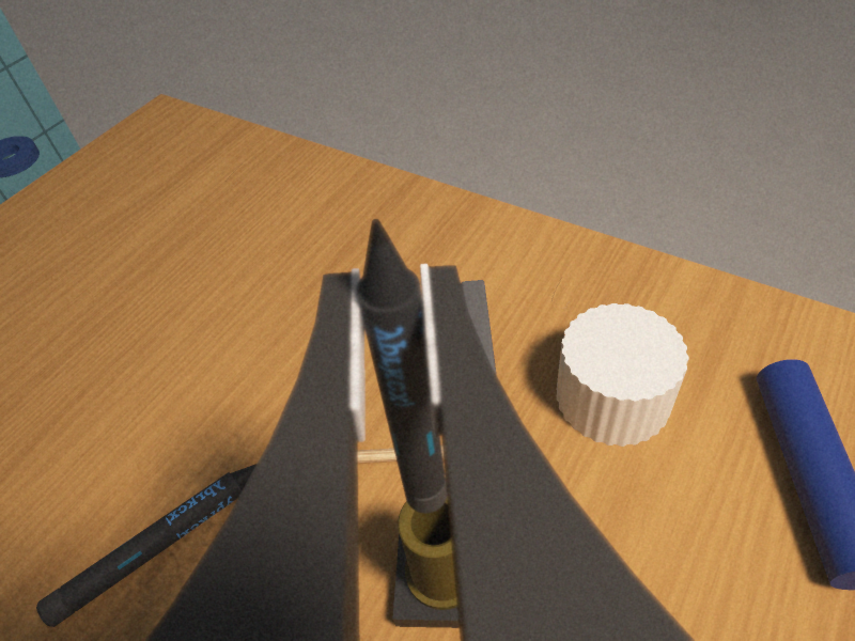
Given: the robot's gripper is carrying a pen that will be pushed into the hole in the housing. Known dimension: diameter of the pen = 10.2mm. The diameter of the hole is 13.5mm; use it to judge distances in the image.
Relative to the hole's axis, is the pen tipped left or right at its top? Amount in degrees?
0 degrees
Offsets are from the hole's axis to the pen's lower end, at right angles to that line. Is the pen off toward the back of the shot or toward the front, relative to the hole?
Toward the front
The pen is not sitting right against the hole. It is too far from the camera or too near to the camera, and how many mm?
Too near to the camera, by 7.0 mm.
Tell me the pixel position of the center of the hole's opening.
(433, 521)
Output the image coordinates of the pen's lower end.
(426, 495)
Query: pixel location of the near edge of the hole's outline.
(438, 543)
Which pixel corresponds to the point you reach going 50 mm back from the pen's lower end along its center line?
(404, 376)
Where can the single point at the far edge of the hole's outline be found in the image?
(430, 499)
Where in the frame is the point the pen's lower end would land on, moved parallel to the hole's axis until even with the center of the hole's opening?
(435, 544)
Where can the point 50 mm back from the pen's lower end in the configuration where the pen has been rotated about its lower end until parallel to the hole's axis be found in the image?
(404, 376)
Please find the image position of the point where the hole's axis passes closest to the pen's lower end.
(424, 469)
